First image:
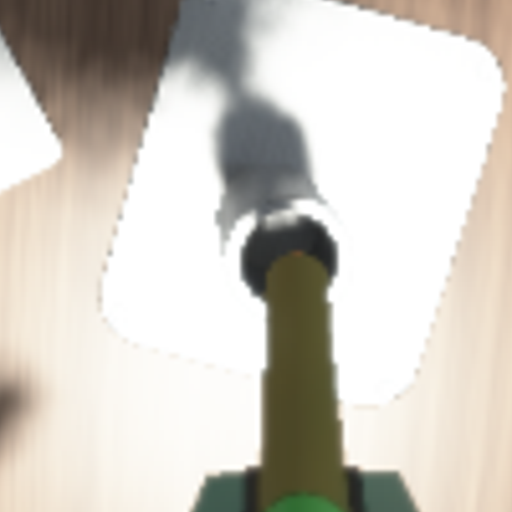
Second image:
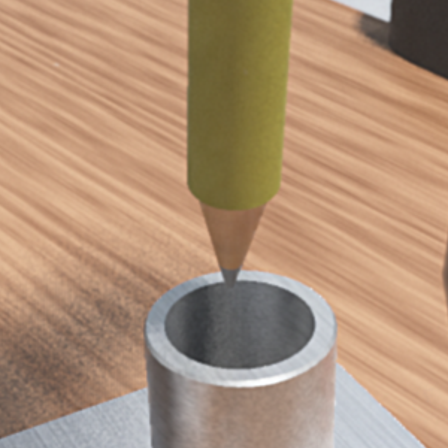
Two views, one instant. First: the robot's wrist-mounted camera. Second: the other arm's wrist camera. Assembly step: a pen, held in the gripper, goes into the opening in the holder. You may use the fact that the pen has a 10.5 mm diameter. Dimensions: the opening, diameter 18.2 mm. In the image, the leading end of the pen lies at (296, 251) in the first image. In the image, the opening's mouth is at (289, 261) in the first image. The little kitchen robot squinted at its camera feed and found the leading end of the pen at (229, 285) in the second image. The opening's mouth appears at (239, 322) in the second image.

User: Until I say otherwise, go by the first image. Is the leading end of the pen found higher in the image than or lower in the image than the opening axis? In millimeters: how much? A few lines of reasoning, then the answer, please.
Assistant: Leading end at (296, 251), opening at (289, 261)
Gap along the axis ≈ 3.9 mm
Pushed straight in, it lands at (294, 247)
Its miss has a component of 13.5 px up in the image
Scale that way ≈ 5.56 px/mm
Offset = 13.5 / 5.56 = 2.4 mm
Answer: 2.4 mm higher
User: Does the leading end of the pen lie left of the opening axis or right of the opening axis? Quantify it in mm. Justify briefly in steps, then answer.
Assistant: Leading end at (296, 251), opening at (289, 261)
Gap along the axis ≈ 3.9 mm
Pushed straight in, it lands at (294, 247)
Its miss has a component of 5.1 px right
Scale that way ≈ 5.66 px/mm
Offset = 5.1 / 5.66 = 0.9 mm
Answer: 0.9 mm right
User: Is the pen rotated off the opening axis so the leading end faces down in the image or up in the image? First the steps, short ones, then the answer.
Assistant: Leading end at (296, 251)
50 mm back along its center line: (299, 364)
If it were straight, that would be at (326, 319)
The difference has a component of 46.8 px down in the image
At about 6.88 px/mm, that's 46.8 / 6.88 = 6.8 mm
Its rear end leans asin(6.8 / 50) = 8° that way, so its leading end points up in the image
Answer: Up
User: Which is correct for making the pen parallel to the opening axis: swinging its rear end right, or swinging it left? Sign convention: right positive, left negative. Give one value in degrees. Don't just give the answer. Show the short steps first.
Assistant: Leading end at (296, 251)
50 mm back along its center line: (299, 364)
If it were straight, that would be at (326, 319)
The difference has a component of 25.8 px left
At about 7.06 px/mm, that's 25.8 / 7.06 = 3.7 mm
Its rear end leans asin(3.7 / 50) = 4° that way, so its leading end points right
Answer: 4
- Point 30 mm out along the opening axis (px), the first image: (304, 298)
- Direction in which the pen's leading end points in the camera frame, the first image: [0.07, -0.28, 0.96]
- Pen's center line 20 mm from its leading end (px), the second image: (234, 153)
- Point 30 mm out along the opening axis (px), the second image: (235, 99)
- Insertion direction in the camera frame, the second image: [0.09, 0.81, 0.58]
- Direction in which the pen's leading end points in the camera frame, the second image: [0.06, 0.72, 0.70]
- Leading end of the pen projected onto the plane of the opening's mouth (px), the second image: (230, 311)
